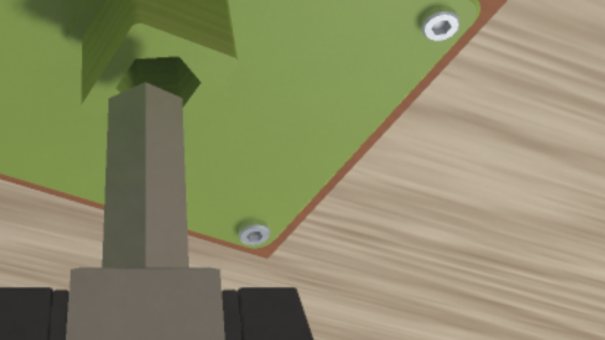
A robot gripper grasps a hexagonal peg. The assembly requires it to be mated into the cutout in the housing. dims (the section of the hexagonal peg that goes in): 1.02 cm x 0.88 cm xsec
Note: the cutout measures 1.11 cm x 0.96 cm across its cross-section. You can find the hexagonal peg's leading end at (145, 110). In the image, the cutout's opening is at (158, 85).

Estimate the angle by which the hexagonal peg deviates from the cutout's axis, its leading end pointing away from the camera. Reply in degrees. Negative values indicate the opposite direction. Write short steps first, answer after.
Leading end at (145, 110)
30 mm back along its center line: (145, 314)
If it were straight, that would be at (158, 318)
The difference has a component of 4.7 px towards the camera
At about 5.78 px/mm, that's 4.7 / 5.78 = 0.8 mm
Its tail end leans asin(0.8 / 30) = 2° that way, so its leading end points away from the camera
Final answer: +2
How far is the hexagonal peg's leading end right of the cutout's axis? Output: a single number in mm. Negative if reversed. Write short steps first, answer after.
Leading end at (145, 110), cutout at (158, 85)
Gap along the axis ≈ 7.3 mm
Pushed straight in, it lands at (143, 70)
Its miss has a component of 14.7 px left
Scale that way ≈ 7.8 px/mm
Offset = 14.7 / 7.8 = 1.9 mm
Final answer: -1.9
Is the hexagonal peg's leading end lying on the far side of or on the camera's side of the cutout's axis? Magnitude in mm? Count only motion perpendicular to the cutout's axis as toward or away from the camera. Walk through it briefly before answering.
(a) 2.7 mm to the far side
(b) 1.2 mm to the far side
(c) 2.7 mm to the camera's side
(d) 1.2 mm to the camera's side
Leading end at (145, 110), cutout at (158, 85)
Gap along the axis ≈ 7.3 mm
Pushed straight in, it lands at (143, 70)
Its miss has a component of 15.7 px towards the camera
Scale that way ≈ 5.76 px/mm
Offset = 15.7 / 5.76 = 2.7 mm
Final answer: c
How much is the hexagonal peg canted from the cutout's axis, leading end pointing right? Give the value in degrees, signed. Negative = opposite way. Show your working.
Leading end at (145, 110)
30 mm back along its center line: (145, 314)
If it were straight, that would be at (158, 318)
The difference has a component of 12.3 px left
At about 9.96 px/mm, that's 12.3 / 9.96 = 1.2 mm
Its tail end leans asin(1.2 / 30) = 2° that way, so its leading end points right
Final answer: +2
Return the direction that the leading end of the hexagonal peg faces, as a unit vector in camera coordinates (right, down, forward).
[0.00, -0.66, 0.75]
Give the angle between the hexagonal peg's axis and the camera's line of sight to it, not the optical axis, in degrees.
43 degrees
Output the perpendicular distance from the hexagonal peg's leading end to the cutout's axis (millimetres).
3.3 mm
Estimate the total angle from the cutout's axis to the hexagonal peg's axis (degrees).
3 degrees
